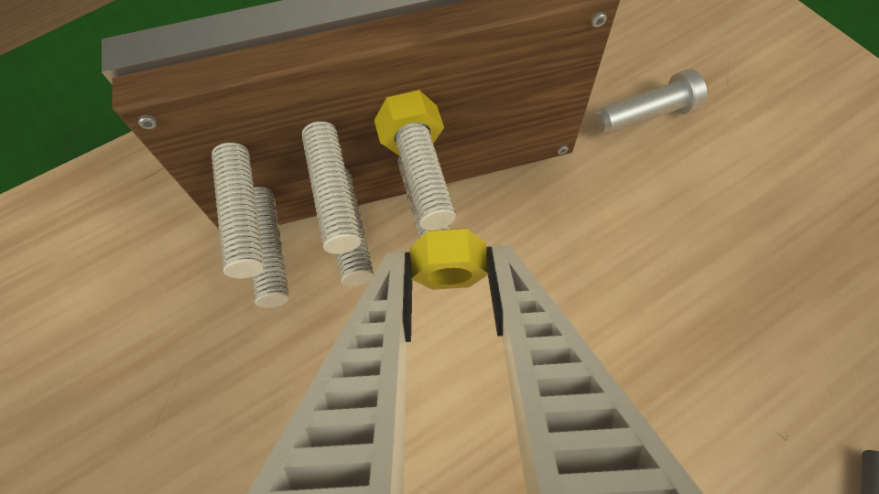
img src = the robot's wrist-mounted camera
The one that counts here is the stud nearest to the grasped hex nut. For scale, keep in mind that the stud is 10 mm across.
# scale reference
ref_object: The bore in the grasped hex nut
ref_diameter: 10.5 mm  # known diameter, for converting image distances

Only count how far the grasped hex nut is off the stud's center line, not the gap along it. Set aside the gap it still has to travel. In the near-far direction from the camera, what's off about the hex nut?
It's too near the camera.
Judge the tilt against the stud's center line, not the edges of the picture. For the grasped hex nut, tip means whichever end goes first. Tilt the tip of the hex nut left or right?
Left
